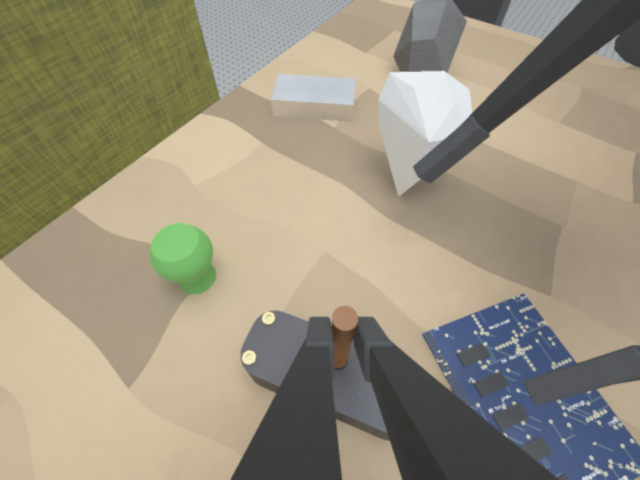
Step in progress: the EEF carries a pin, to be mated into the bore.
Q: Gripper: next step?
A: It's lined up and straight, so guide it straight in.
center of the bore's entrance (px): [338, 359]
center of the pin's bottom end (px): [338, 358]
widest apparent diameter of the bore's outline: 20 px
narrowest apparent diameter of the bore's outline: 20 px
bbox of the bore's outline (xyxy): [328, 349, 348, 369]
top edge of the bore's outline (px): [337, 349]
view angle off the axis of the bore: 15°
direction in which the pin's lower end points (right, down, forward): [0.00, 0.55, 0.84]
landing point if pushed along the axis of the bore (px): [338, 359]
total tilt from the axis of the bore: 0°
